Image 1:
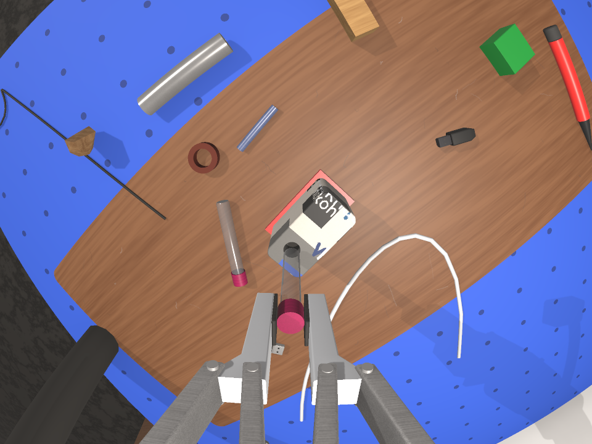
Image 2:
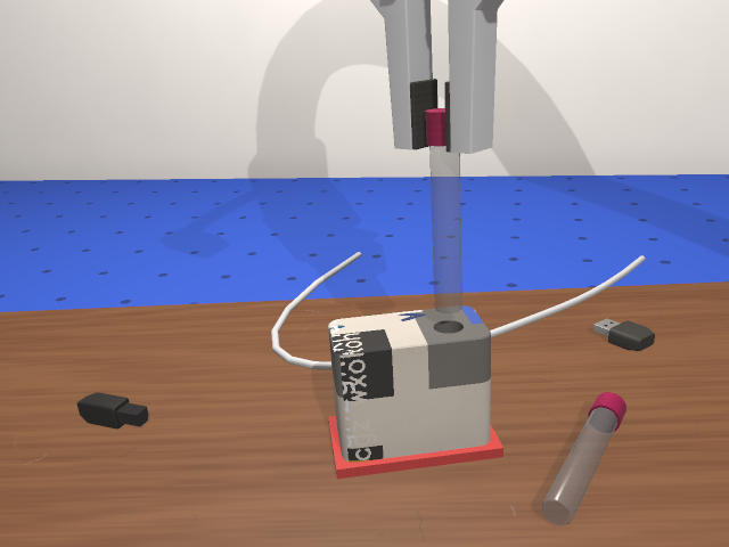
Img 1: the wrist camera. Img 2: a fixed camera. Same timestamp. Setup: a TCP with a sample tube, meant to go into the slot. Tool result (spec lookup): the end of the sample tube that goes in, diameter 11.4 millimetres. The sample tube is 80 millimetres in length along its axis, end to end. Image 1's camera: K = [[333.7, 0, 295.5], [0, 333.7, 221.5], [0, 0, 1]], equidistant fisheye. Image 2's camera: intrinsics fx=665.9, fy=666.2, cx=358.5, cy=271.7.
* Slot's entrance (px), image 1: [291, 249]
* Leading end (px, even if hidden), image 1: [291, 254]
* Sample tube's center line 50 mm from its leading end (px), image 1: [291, 291]
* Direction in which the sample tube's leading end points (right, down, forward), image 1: [0.00, -0.33, 0.94]
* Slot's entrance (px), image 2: [448, 326]
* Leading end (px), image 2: [448, 308]
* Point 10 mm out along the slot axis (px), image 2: [448, 304]
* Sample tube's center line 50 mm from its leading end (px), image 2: [445, 189]
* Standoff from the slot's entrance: 8 mm
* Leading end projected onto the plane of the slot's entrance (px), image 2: [448, 326]
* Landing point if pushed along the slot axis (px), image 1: [291, 250]
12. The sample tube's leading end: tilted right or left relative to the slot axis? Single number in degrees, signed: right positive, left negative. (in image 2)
0.3
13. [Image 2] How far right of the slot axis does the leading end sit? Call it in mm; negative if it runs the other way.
0
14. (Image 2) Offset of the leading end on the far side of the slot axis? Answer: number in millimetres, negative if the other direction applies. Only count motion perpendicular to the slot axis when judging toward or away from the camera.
0
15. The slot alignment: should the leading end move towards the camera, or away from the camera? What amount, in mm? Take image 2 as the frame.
0 mm
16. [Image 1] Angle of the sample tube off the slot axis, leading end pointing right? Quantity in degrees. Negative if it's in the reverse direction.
-1.0
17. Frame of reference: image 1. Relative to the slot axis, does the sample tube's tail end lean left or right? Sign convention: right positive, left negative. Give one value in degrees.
1.0
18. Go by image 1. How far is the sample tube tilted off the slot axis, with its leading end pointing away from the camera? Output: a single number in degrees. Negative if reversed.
-0.8
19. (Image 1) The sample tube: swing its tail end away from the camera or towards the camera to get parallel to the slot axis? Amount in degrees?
Towards, 0.8°
